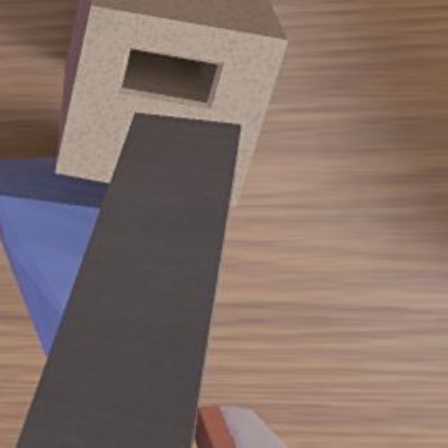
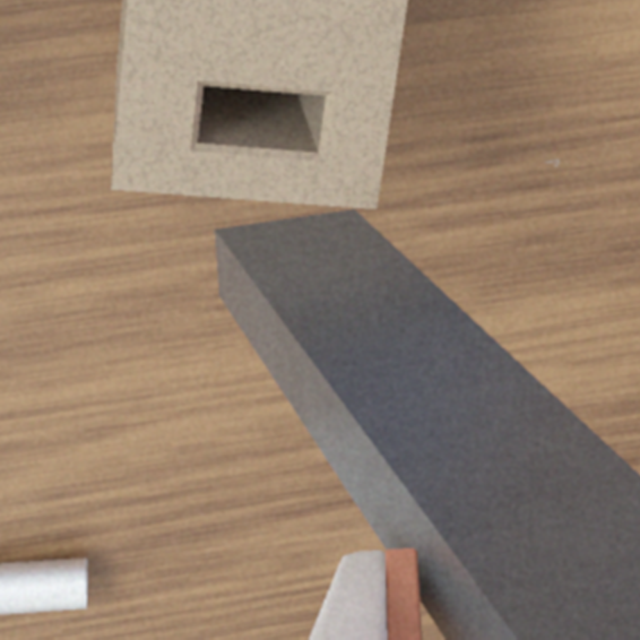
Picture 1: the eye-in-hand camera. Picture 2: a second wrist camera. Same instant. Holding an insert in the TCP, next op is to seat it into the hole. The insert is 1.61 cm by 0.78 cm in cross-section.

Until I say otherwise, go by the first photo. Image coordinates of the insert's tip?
[185, 140]

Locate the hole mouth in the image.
[169, 77]

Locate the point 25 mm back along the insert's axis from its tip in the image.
[163, 227]

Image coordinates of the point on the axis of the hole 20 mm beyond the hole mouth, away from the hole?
[176, 121]

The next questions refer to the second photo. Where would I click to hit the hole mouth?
[262, 121]

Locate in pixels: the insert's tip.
[287, 252]

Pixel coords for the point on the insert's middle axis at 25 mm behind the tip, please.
[358, 335]

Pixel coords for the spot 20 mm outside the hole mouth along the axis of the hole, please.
[275, 173]

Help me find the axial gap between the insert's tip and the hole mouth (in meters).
0.0351

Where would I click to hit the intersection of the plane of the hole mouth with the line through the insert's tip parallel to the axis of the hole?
[261, 148]

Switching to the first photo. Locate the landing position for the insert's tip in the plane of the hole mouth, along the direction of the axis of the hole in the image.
[172, 59]

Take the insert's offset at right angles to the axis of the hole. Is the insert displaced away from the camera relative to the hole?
No

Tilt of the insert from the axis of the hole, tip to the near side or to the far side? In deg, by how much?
1° to the near side

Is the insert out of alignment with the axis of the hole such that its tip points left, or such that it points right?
Right

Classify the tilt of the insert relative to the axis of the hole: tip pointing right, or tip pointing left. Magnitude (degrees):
11° right

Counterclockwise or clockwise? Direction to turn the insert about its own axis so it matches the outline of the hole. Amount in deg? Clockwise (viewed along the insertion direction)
9° clockwise

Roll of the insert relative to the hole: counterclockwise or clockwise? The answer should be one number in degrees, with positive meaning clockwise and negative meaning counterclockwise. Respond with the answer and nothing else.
-9

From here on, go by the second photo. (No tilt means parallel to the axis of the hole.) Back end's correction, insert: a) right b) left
b
